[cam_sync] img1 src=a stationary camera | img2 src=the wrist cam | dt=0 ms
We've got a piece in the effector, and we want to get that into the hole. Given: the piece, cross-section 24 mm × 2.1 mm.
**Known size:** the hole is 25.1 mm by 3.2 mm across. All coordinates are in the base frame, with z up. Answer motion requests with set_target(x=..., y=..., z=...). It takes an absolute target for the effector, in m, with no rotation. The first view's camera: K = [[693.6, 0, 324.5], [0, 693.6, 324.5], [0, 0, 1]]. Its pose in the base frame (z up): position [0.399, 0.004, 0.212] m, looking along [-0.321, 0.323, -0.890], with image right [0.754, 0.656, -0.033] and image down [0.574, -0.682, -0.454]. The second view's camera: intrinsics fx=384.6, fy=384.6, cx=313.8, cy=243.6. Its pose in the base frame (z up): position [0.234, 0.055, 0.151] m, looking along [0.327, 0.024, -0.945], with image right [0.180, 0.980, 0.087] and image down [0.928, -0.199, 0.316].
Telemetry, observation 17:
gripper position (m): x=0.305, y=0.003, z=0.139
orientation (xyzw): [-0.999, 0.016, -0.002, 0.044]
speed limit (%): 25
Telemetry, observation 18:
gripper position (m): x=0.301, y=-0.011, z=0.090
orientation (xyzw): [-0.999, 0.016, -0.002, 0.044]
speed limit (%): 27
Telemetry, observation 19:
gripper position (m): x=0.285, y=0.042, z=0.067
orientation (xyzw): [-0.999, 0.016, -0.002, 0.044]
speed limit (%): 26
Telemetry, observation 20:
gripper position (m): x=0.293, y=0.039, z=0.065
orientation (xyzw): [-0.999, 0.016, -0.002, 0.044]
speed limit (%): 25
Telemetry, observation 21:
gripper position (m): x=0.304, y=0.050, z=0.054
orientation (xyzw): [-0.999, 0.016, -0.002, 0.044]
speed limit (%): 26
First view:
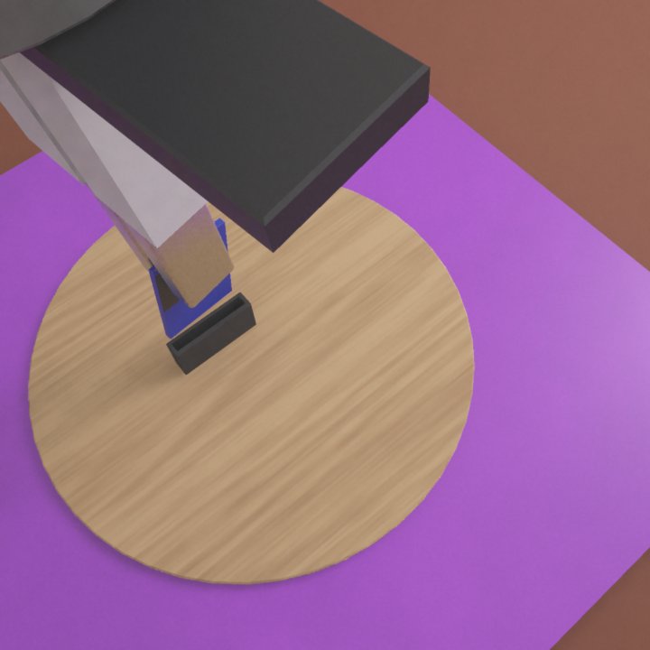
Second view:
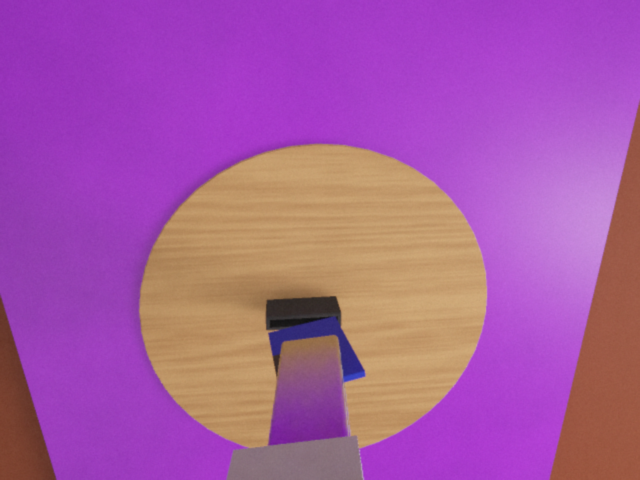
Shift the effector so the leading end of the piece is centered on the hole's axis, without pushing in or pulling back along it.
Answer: set_target(x=0.306, y=0.051, z=0.054)

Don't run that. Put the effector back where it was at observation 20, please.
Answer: set_target(x=0.293, y=0.039, z=0.065)

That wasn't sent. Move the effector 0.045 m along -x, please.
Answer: set_target(x=0.259, y=0.050, z=0.054)
